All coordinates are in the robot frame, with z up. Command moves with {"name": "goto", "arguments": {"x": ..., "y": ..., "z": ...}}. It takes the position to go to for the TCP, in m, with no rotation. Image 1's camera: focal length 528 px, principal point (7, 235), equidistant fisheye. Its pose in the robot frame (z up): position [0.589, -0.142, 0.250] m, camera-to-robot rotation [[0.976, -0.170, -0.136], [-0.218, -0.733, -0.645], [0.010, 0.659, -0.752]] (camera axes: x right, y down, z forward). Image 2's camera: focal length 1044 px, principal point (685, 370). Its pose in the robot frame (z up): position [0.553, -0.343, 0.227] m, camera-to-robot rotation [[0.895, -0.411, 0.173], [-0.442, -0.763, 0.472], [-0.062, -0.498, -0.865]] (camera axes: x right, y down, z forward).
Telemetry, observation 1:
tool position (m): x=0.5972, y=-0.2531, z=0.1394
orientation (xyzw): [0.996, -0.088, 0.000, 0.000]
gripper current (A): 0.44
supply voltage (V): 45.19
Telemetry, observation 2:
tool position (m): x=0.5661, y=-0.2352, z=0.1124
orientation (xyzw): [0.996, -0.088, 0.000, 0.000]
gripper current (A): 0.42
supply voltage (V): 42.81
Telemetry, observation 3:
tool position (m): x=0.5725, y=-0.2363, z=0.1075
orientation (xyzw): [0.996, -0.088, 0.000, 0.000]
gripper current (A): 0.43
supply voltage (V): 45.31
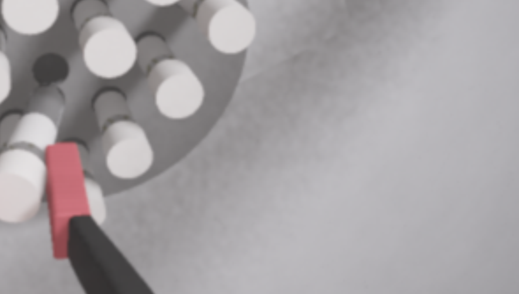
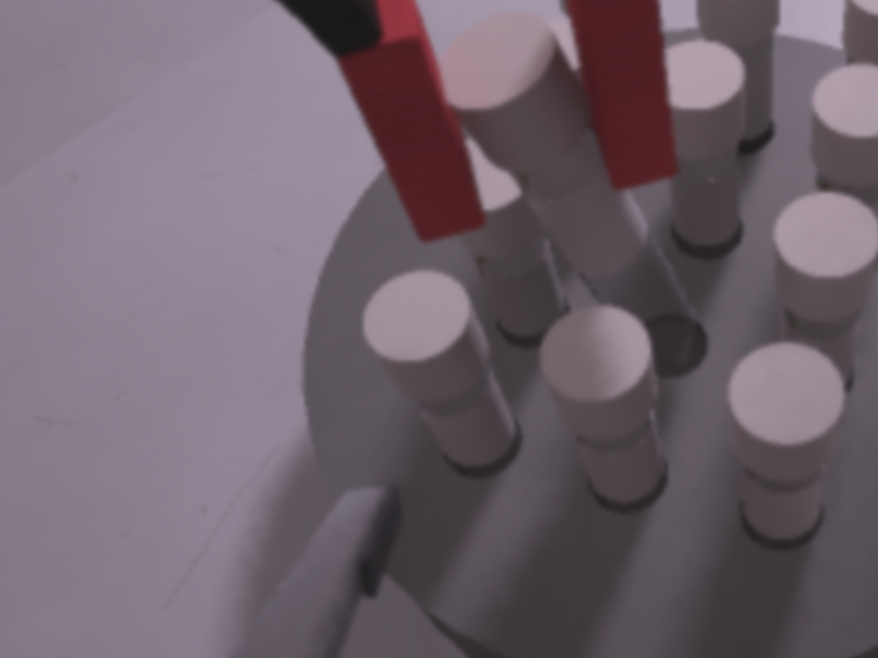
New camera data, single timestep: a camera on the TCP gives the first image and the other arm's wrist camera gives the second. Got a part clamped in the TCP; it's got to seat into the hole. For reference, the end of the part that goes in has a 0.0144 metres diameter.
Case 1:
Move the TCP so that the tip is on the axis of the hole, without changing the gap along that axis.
{"name": "goto", "arguments": {"x": 0.5733, "y": -0.2301, "z": 0.1075}}

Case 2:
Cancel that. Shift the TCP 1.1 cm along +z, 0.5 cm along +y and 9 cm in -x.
{"name": "goto", "arguments": {"x": 0.4825, "y": -0.2313, "z": 0.1185}}

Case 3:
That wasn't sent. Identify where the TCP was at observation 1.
x=0.5972, y=-0.2531, z=0.1394

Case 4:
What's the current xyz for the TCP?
x=0.5725, y=-0.2363, z=0.1075
